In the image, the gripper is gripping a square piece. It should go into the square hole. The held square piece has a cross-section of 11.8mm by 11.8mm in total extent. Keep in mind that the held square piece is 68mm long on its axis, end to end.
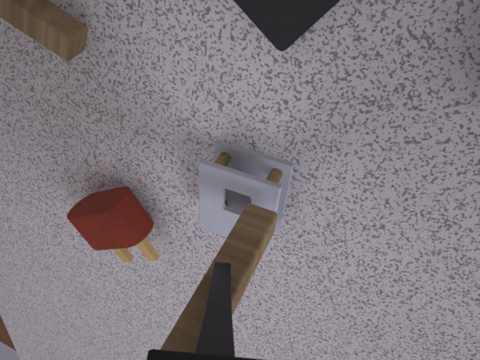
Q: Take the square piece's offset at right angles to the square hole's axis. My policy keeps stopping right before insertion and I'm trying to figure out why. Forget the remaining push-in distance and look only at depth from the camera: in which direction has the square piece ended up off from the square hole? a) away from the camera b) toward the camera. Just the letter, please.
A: b
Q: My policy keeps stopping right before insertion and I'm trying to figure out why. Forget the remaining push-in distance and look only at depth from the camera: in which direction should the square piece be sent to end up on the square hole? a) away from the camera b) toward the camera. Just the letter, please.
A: a
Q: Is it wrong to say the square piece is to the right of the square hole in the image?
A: No
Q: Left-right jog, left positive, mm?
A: 10.9 mm
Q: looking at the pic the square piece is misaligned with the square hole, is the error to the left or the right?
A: to the right
